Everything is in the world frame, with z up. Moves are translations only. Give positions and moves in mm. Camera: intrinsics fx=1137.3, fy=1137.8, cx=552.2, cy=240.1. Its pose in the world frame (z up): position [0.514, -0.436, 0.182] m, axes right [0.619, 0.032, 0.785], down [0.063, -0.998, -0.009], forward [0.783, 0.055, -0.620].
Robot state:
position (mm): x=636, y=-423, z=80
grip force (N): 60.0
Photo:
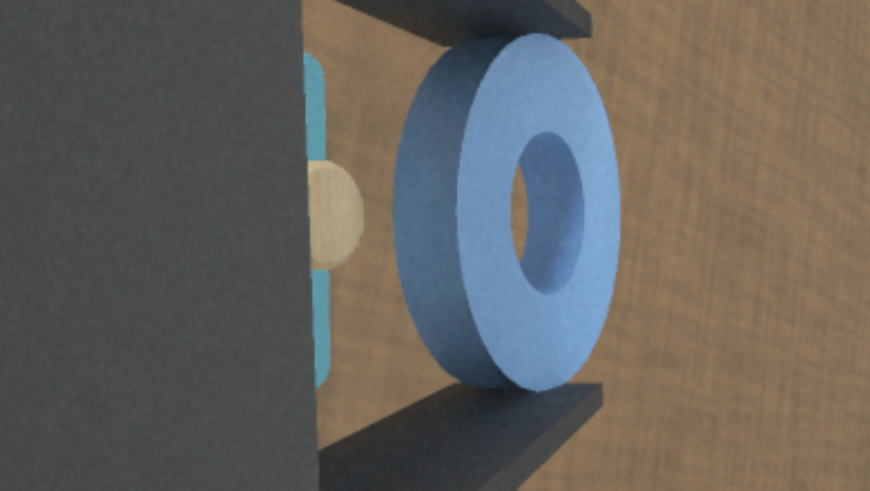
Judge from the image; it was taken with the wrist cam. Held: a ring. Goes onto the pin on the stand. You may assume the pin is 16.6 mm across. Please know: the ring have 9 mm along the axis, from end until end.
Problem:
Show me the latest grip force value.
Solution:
60.0 N
